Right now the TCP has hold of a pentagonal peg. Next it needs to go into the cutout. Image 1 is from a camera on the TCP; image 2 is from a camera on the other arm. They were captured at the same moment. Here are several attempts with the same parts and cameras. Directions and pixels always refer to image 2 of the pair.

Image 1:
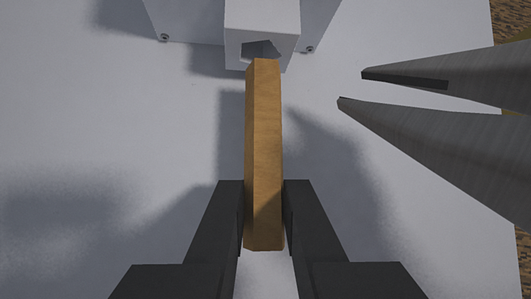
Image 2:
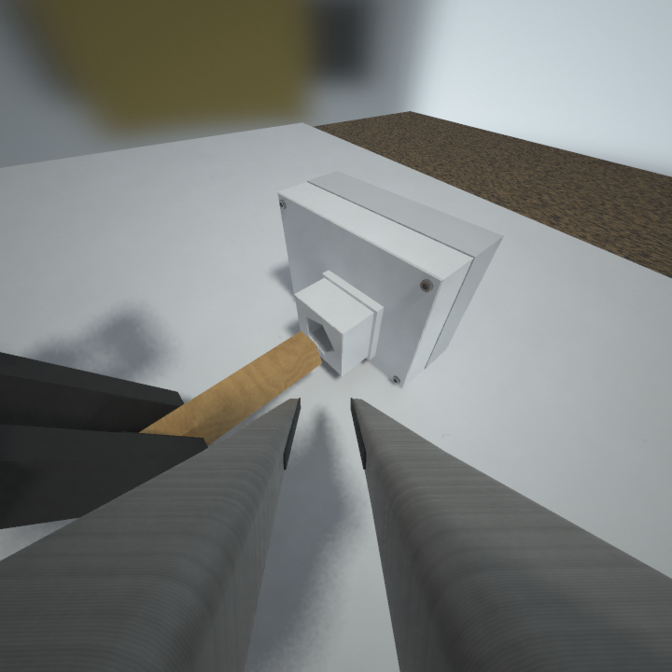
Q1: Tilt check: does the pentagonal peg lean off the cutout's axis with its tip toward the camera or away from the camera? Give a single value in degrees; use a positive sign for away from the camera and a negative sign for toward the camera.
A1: 0
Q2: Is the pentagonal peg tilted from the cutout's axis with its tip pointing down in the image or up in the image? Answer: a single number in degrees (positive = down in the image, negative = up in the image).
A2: 0
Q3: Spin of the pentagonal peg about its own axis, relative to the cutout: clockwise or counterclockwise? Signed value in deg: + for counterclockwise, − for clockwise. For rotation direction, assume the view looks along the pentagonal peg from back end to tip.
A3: -18

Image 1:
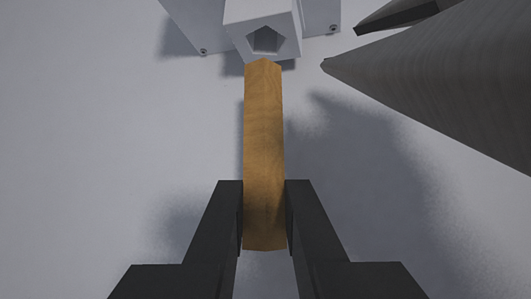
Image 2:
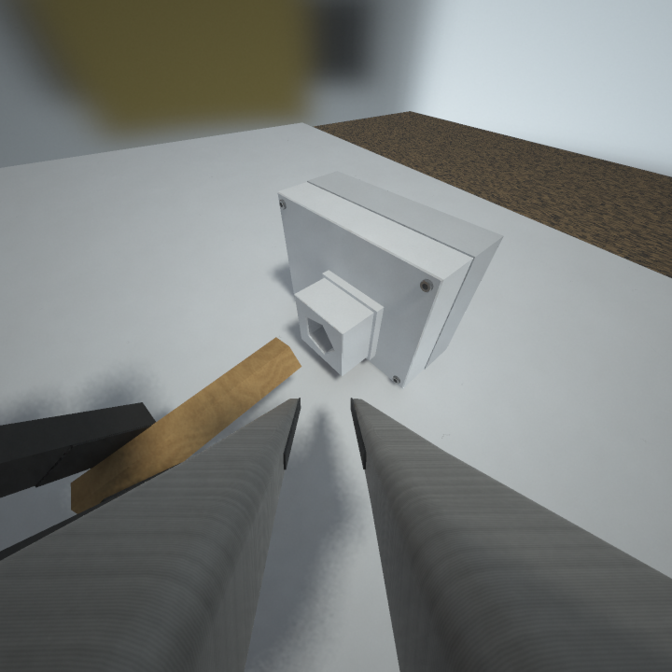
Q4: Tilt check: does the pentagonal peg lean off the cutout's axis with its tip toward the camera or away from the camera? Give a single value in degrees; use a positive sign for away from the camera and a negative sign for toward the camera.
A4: -2
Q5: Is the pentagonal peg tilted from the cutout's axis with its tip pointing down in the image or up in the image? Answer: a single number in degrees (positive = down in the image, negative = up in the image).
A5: -4
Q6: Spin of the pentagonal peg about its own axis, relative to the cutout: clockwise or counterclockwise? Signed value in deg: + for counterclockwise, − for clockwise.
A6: -3

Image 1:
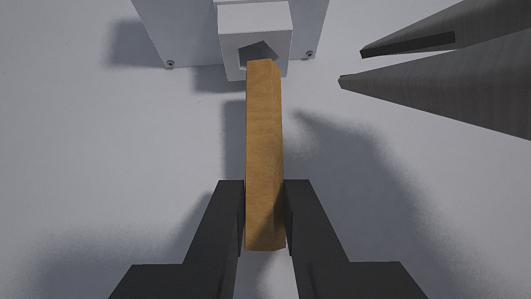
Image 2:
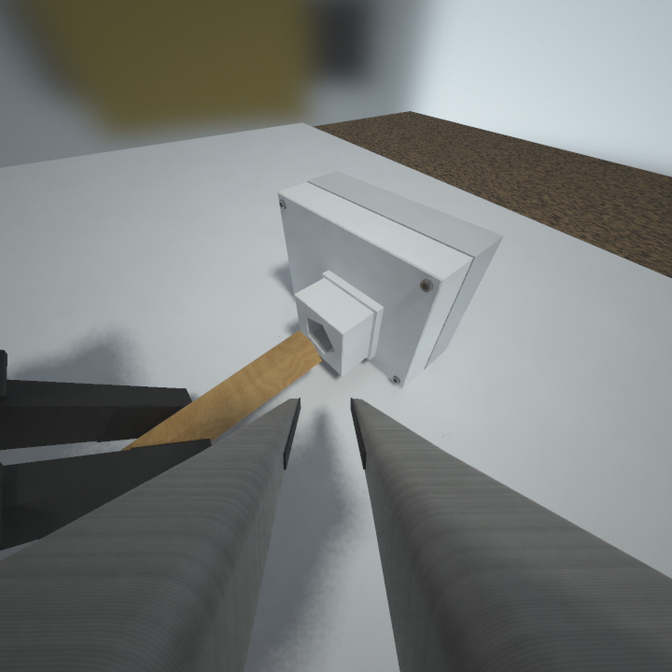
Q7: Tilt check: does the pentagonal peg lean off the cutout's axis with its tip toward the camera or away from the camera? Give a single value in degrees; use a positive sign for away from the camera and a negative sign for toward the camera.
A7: -10
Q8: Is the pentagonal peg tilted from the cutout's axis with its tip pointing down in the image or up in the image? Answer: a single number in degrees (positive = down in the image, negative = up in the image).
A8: -1
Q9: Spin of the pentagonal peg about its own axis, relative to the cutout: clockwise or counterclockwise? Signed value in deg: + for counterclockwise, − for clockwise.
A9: -7

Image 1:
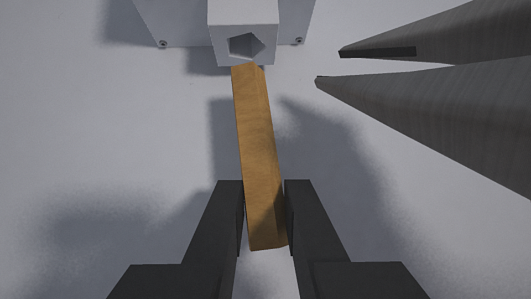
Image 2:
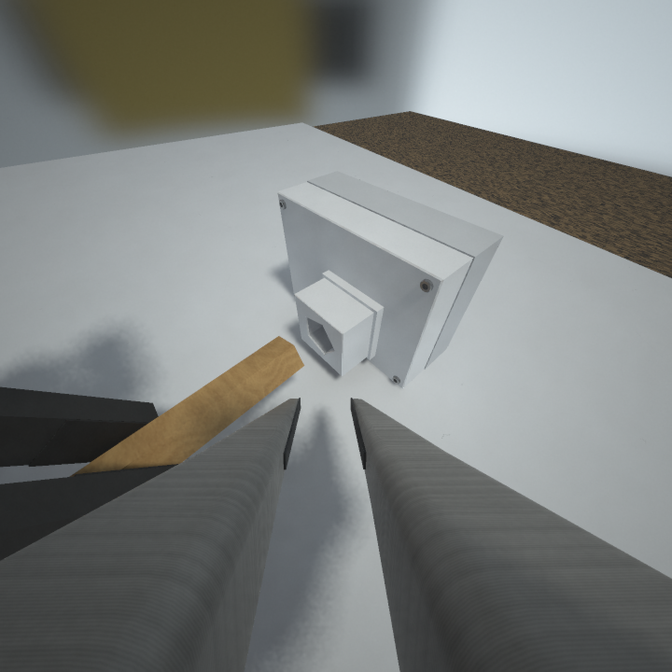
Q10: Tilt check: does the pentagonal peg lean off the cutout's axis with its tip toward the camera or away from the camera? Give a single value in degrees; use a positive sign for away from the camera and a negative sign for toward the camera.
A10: 4
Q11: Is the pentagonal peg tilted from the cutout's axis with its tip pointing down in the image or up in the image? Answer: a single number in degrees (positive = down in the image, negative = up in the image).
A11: -3
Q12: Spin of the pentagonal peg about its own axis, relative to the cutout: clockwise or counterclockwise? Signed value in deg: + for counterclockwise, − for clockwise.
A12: -5

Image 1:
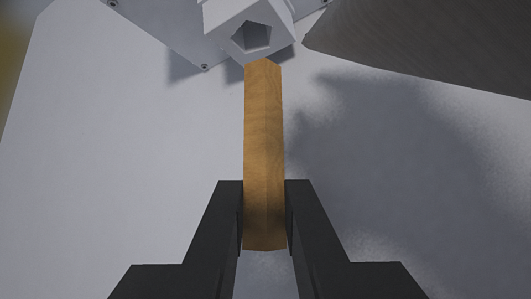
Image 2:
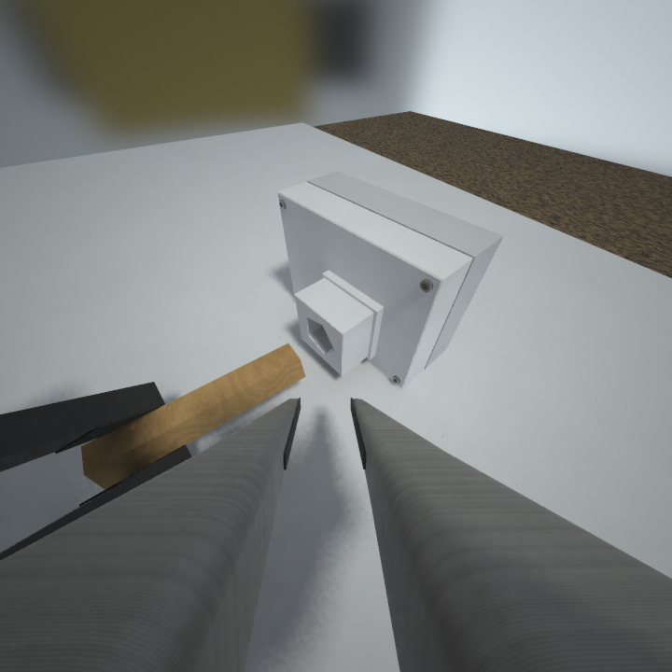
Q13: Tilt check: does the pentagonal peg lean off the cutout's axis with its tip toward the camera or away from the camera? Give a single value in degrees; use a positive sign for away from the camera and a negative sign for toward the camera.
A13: -4
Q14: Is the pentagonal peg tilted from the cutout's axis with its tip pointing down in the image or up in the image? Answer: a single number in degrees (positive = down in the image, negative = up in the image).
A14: 6
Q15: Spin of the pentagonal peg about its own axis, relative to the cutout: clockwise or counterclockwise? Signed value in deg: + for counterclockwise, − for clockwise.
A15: -20

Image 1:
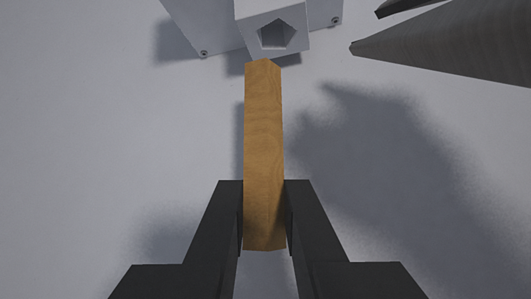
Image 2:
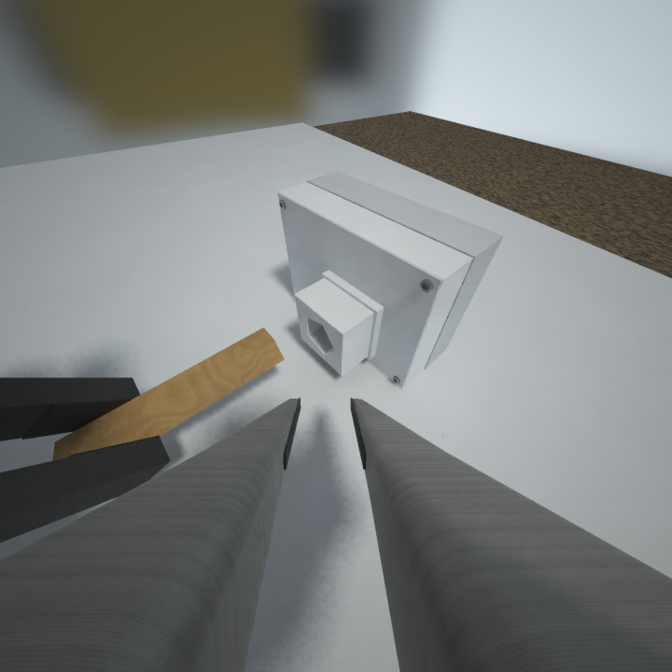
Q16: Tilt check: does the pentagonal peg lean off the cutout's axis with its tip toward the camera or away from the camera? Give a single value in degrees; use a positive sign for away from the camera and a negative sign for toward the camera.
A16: -6
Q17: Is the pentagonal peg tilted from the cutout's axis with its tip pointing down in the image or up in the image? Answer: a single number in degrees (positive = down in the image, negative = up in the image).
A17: 2
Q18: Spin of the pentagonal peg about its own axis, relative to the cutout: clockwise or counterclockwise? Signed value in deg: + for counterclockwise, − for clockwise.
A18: -8
